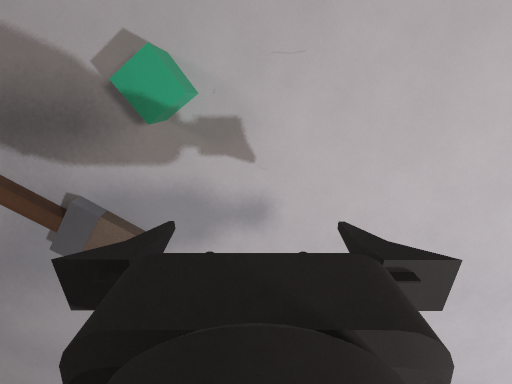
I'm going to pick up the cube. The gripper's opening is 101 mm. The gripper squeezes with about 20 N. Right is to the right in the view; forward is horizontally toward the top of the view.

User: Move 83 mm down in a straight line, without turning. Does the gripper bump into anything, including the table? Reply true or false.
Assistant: true
